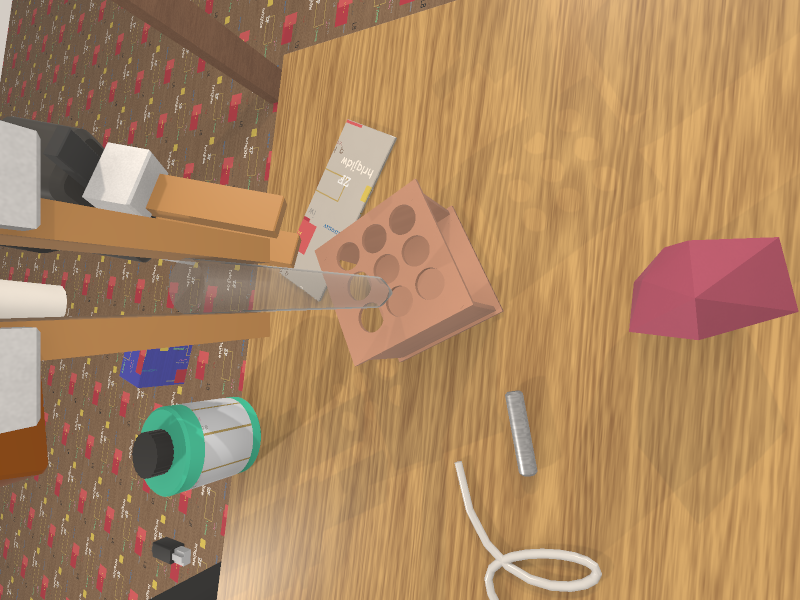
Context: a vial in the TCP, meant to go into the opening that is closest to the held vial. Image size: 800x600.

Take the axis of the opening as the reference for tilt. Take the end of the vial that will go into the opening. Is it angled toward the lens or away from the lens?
Away from the lens

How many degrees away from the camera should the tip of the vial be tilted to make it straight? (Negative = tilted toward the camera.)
-3°

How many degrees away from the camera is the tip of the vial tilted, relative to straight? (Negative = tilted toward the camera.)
3°

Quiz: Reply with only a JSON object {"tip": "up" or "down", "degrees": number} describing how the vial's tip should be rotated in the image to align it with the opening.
{"tip": "down", "degrees": 5}

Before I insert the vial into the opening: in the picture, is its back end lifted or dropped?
Dropped

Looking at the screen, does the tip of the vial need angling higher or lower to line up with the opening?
Lower

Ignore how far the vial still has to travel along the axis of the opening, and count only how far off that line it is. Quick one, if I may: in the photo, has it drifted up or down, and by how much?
Up, 3.6 mm

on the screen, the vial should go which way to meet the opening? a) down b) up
a

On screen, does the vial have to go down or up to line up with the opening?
Down
